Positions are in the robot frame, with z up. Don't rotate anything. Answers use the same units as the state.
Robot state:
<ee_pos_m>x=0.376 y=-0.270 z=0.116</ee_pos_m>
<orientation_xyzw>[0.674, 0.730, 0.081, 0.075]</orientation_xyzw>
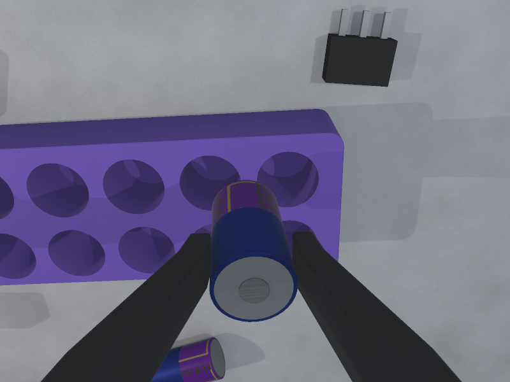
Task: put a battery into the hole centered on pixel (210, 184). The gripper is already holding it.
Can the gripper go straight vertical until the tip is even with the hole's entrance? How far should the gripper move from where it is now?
x=0.000 y=0.000 z=-0.030
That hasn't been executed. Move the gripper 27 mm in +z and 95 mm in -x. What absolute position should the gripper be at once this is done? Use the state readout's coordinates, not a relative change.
x=0.281 y=-0.270 z=0.143
